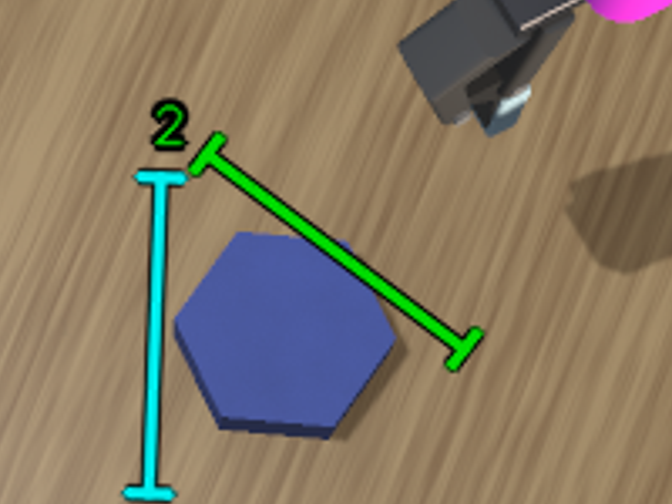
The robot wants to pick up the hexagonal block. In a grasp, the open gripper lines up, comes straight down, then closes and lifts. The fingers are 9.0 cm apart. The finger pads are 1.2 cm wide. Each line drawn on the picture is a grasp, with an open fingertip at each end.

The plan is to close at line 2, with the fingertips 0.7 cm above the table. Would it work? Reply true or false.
false
